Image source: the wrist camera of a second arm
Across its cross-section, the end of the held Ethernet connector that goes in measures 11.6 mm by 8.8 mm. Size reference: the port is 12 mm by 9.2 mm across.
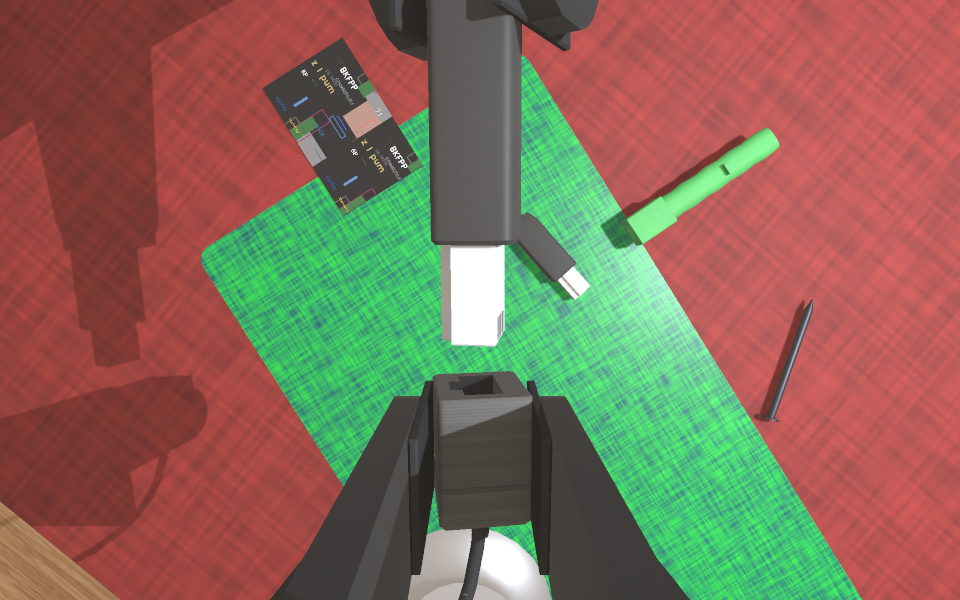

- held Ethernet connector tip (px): [479, 338]
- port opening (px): [479, 384]
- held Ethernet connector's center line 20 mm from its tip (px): [478, 209]
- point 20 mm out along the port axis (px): [478, 278]
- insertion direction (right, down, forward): [0.01, 0.99, 0.14]
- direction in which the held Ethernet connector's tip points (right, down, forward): [0.01, 0.99, 0.14]
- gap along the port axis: 12 mm
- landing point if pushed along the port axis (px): [480, 412]
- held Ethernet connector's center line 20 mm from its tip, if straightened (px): [478, 209]
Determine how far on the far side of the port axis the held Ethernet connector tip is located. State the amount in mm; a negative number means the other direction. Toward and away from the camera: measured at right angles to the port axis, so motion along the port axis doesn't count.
-15
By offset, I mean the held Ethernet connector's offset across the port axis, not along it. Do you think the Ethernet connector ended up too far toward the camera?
Yes
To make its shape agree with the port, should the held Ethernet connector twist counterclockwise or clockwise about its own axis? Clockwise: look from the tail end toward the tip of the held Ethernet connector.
counterclockwise
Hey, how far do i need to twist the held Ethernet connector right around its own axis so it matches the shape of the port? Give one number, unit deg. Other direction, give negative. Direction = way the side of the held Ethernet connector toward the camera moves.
+16
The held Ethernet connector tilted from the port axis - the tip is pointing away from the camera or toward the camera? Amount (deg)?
0°
